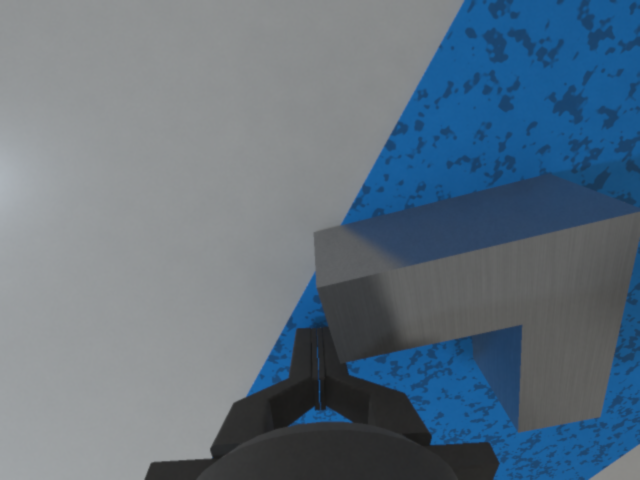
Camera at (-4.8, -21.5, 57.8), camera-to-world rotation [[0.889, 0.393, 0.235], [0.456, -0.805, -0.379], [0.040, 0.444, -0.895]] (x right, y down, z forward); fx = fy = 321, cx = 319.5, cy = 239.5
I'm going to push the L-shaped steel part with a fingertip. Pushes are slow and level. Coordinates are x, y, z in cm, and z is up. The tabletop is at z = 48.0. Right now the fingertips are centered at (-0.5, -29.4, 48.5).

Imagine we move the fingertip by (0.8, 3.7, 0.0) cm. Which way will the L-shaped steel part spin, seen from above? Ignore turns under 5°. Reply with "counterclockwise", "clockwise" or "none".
clockwise

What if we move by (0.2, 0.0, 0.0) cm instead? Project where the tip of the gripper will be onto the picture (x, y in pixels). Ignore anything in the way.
(322, 344)
